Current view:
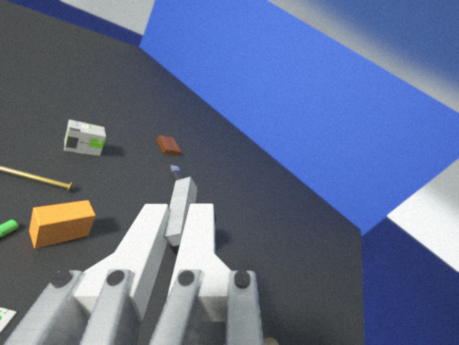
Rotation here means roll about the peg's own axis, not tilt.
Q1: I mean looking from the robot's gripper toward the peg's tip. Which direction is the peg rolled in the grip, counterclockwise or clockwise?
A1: Counterclockwise
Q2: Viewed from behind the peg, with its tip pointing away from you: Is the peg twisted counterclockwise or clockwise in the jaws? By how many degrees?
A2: Counterclockwise, 19°
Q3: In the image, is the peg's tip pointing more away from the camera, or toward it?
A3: Away
